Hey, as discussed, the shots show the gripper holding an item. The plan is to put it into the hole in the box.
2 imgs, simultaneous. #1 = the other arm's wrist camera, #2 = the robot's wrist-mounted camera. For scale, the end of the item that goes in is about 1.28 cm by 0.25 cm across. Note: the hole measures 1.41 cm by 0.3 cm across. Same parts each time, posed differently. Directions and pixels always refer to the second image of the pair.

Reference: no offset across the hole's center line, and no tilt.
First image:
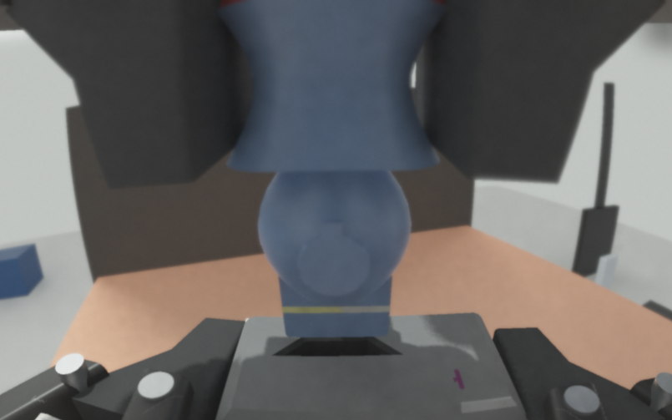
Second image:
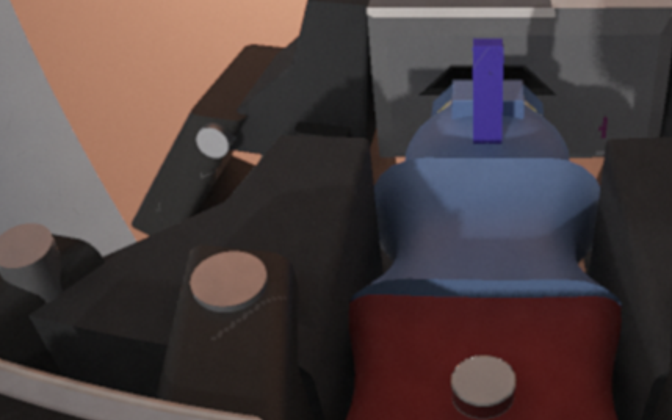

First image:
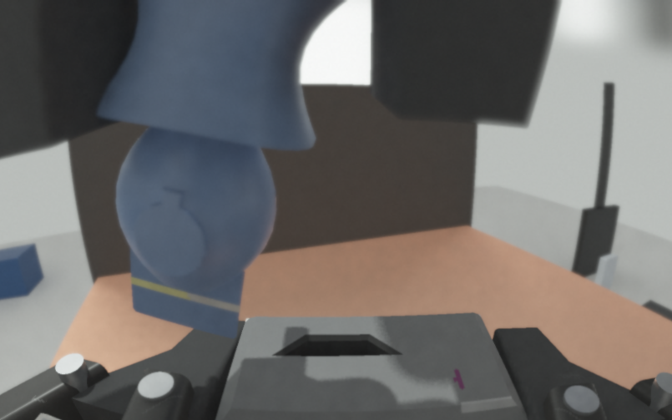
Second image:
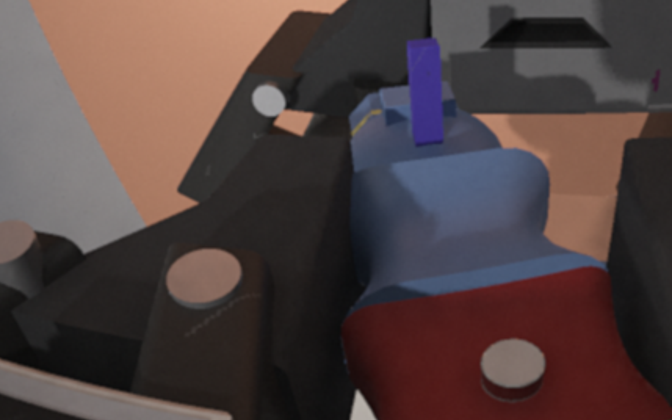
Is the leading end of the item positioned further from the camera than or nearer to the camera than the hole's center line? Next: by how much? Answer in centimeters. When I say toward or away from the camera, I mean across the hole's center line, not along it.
further, 0.54 cm
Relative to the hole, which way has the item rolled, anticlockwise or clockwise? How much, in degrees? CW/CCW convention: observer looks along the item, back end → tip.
0 deg

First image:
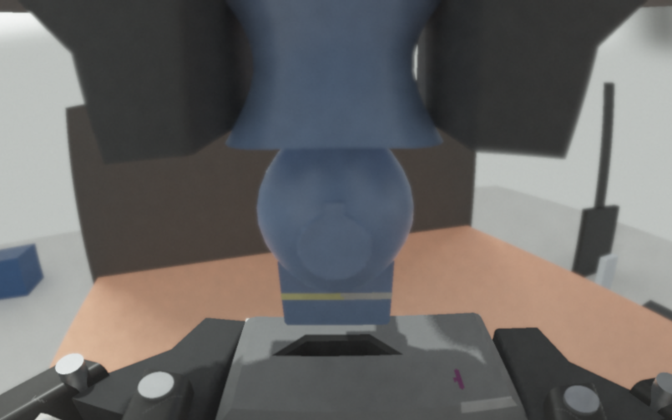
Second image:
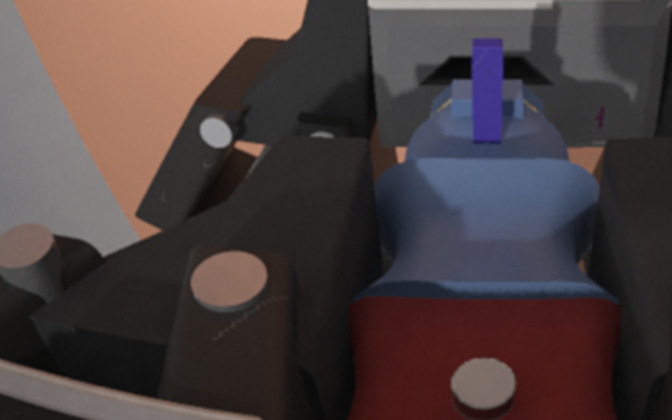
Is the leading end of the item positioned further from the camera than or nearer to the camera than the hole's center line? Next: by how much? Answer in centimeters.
0.00 cm
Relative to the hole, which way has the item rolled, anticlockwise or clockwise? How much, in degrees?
0 deg
